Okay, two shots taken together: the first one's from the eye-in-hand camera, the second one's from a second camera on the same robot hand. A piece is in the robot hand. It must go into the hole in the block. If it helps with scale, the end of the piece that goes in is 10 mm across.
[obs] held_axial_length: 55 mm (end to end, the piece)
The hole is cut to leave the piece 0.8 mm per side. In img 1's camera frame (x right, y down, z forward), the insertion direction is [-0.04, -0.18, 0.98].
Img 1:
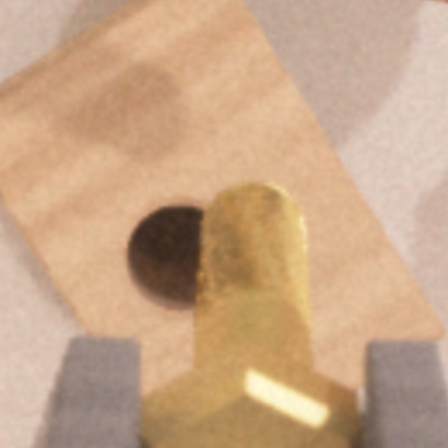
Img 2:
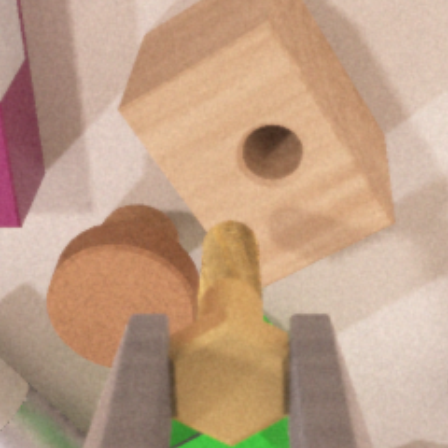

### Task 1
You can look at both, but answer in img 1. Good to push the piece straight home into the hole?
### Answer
Not yet. Tilt the piece's back end 3° right and 12° toward the top of the picture, pivoting on its leading end. Shift the piece 6.5 mm left and 6.5 mm toward the bottom of the picture. Then slide it straight in.
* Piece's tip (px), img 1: (253, 227)
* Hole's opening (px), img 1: (179, 259)
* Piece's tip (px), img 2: (230, 246)
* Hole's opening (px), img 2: (272, 155)
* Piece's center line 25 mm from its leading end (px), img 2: (230, 300)
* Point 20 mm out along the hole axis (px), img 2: (268, 207)
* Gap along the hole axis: 22.6 mm
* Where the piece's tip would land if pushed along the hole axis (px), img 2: (238, 185)
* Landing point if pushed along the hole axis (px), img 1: (241, 198)
